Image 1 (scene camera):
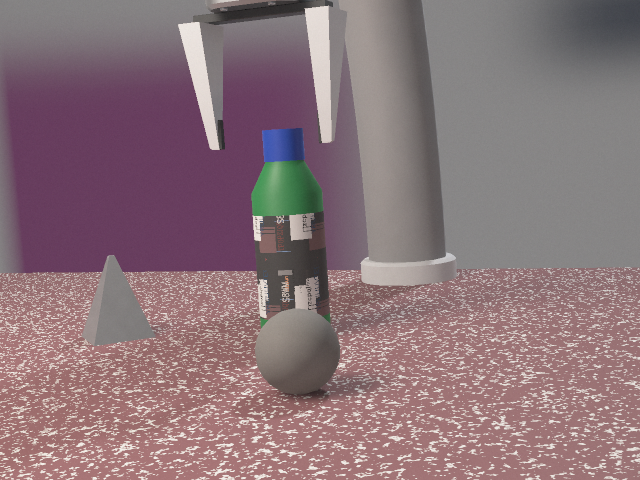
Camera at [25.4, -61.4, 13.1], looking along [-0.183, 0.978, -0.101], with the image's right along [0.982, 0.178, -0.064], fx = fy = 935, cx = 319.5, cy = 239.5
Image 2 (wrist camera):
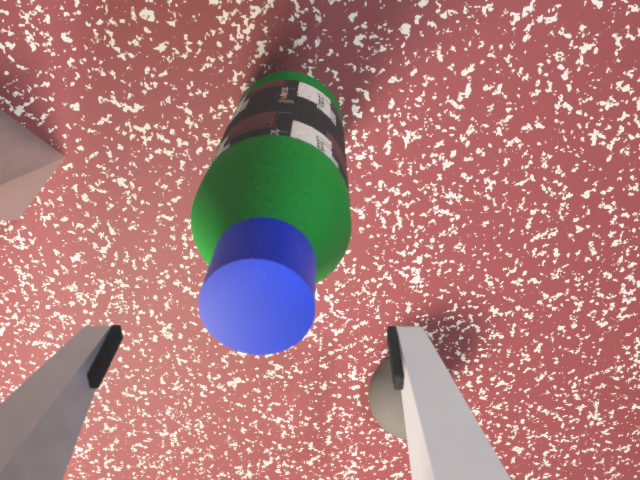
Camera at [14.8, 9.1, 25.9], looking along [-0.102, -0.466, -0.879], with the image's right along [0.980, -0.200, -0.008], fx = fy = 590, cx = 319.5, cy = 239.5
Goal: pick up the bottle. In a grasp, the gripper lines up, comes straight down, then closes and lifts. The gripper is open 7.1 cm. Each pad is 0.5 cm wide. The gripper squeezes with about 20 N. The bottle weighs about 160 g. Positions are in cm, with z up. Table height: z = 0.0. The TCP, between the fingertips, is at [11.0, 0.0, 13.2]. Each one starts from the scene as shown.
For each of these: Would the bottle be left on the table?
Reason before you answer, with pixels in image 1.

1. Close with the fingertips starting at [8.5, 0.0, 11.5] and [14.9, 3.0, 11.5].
Open fingertips: [236, 173] and [337, 166]
Their height above the table: 11.5 cm
Way in: clear.
The fingers overlap it by 2.8 cm from their tips.
Width at the pads: 3.1 cm
Once gripped, the pads press on it about 30° from head-on.
Weight: about 160 g
Center of mass: [290, 248], 0.0 cm horizontally from the middle of where it's gripped
The pads can hold that.
Answer: No.

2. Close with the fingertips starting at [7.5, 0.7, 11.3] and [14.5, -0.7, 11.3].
Open fingertips: [225, 177] and [321, 172]
Their height above the table: 11.3 cm
Way in: clear.
The fingers overlap it by 3.0 cm from their tips.
They meet a corner or a slope.
That's too steep for friction to hold.
Answer: Yes.

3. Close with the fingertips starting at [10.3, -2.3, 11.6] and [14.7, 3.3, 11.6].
Open fingertips: [254, 172] and [334, 165]
Their height above the table: 11.6 cm
Way in: clear.
The fingers overlap it by 2.7 cm from their tips.
They only catch its edge, so the first finger pushes it aside.
Answer: Yes.

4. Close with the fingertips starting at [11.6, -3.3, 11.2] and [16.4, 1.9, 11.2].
Open fingertips: [270, 178] and [357, 170]
Their height above the table: 11.2 cm
Way in: clear.
Between the pads: nothing. They close 1.2 cm to the side of it.
Answer: Yes.

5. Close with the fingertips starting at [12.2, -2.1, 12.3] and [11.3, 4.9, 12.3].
Open fingertips: [281, 158] and [291, 157]
Their height above the table: 12.3 cm
Way in: clear.
The fingers overlap it by 2.0 cm from their tips.
Width at the pads: 2.7 cm
Once gripped, the pads press on it head-on.
Weight: about 160 g
Center of mass: [290, 248], 0.2 cm horizontally from the middle of where it's gripped
The pads can hold that.
Answer: No.
